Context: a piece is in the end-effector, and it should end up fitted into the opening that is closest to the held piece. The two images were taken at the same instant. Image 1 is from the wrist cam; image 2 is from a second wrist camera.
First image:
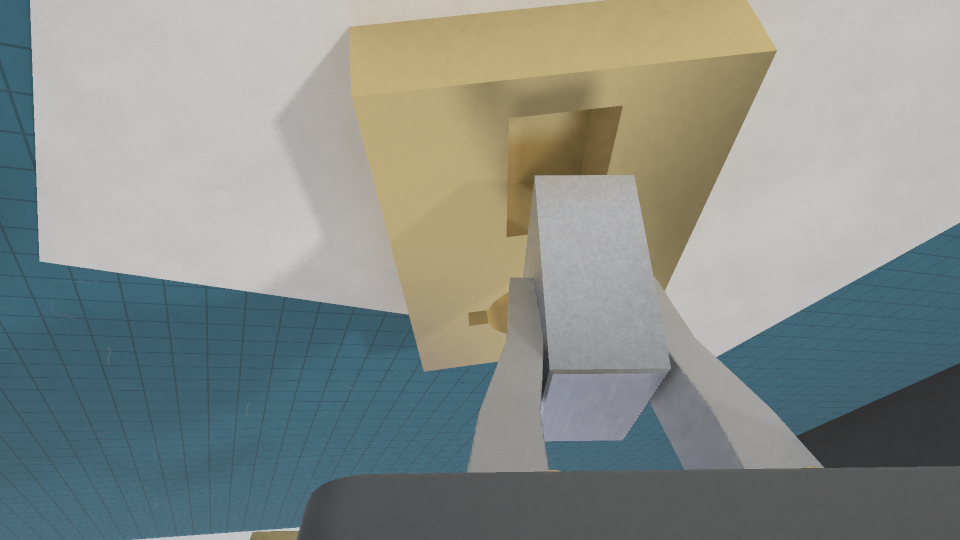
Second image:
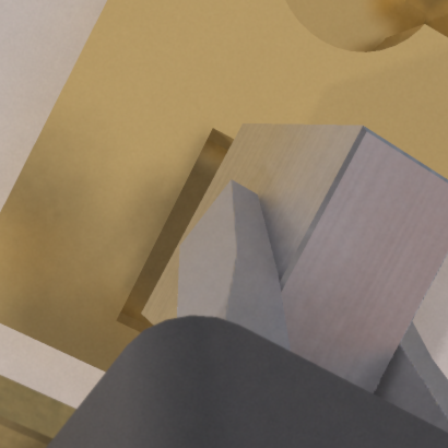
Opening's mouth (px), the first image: (557, 179)
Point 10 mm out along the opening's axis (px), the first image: (564, 206)

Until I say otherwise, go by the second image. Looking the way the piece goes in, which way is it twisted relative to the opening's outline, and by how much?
Clockwise, 2°
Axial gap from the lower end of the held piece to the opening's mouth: 15.7 mm
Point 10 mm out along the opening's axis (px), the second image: (228, 255)
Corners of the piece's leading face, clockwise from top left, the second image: (242, 127), (325, 177), (231, 354), (144, 311)
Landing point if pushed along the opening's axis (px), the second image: (220, 237)

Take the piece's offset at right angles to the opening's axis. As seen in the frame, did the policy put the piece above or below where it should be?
Above

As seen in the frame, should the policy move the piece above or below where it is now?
Below
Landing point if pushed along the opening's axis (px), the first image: (560, 186)
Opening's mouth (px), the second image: (217, 251)
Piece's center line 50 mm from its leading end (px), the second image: (348, 288)

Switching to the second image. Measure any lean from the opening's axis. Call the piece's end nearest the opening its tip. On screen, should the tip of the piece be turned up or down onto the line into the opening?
down

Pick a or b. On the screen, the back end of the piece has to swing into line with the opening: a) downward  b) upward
b
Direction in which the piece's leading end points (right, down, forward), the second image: [-0.26, -0.12, 0.96]
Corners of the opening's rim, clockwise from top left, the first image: (509, 118), (623, 105), (595, 226), (506, 237)
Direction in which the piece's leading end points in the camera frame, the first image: [-0.01, -0.85, 0.53]

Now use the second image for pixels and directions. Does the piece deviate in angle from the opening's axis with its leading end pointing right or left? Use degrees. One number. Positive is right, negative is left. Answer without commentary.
-6

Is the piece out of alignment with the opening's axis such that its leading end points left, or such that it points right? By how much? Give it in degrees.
Left, 6 deg
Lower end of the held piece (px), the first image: (571, 229)
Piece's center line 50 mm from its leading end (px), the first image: (591, 402)
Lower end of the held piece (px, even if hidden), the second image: (236, 243)

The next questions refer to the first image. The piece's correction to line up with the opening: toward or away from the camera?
Toward

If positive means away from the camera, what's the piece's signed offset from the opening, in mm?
+3.3 mm
